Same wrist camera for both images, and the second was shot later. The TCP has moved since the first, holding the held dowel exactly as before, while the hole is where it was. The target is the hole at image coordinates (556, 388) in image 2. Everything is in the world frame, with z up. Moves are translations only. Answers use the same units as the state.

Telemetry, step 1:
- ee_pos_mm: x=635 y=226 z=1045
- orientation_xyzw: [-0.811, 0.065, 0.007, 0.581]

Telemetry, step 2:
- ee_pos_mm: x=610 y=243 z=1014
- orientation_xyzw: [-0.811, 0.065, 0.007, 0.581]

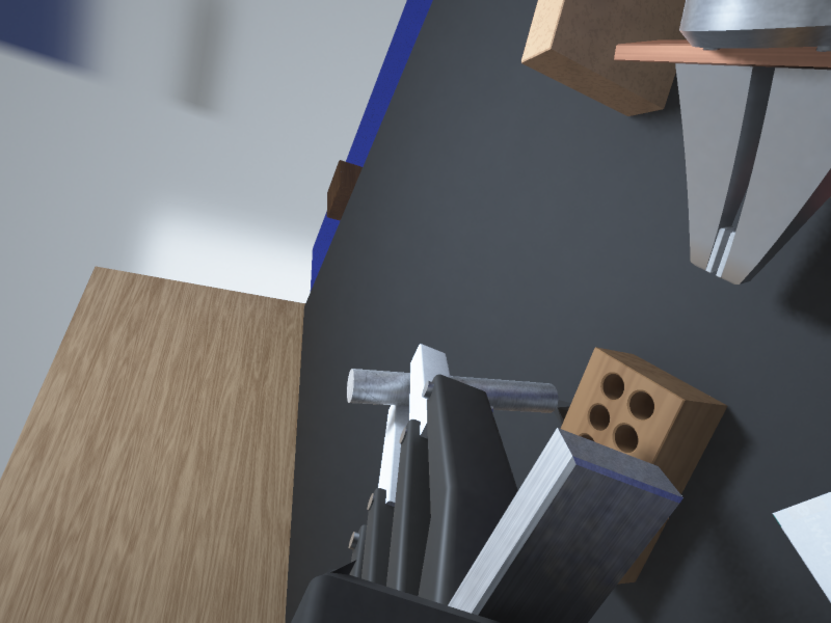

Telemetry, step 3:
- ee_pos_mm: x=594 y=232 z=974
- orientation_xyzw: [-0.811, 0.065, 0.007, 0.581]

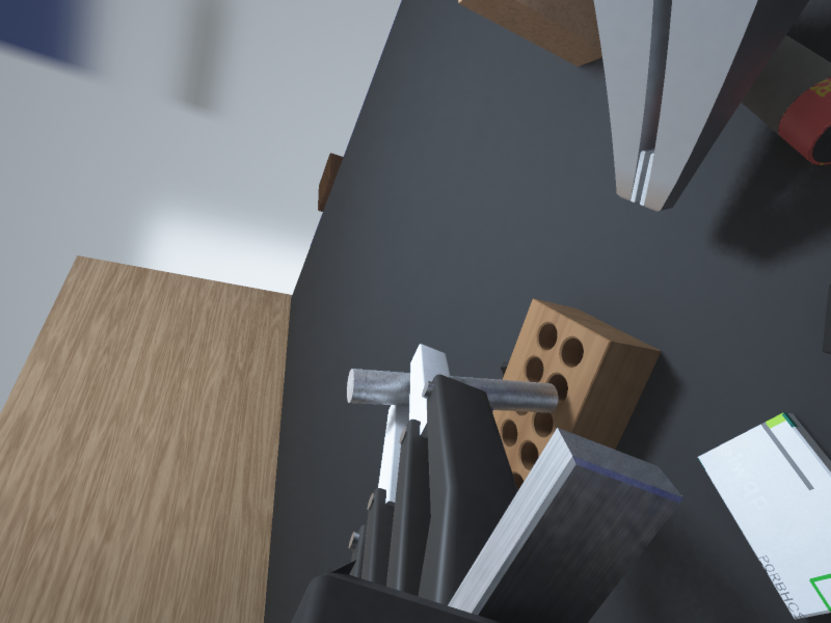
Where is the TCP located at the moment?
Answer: x=594 y=232 z=974
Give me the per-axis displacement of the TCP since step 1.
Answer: x=-41 y=6 z=-71
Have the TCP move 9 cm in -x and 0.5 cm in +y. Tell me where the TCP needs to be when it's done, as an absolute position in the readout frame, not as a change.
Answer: x=504 y=237 z=974
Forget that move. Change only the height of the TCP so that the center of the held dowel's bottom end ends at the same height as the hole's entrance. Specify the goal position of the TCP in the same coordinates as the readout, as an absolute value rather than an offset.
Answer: x=594 y=232 z=969
